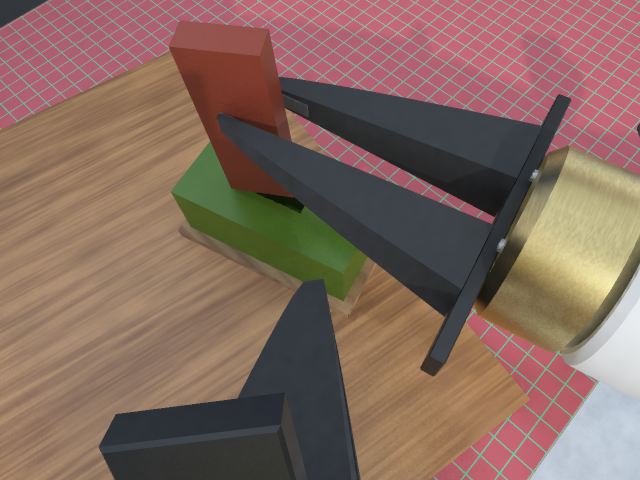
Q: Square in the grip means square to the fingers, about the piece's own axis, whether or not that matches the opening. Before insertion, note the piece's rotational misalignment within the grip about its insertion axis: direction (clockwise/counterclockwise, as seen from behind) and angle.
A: Counterclockwise, 19.3°
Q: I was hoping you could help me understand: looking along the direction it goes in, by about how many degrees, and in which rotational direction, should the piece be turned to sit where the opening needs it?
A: 17.0° clockwise
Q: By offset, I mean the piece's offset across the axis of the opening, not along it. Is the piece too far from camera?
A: Yes
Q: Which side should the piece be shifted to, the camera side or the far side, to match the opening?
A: The camera side, 5.2 mm.
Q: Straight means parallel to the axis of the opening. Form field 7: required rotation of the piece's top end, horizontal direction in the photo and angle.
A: Right, 1.9°
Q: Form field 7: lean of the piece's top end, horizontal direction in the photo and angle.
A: Left, 1.9°
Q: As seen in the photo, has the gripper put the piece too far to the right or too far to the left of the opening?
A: It has put it too far to the left.
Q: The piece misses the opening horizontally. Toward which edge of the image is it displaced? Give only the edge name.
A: left
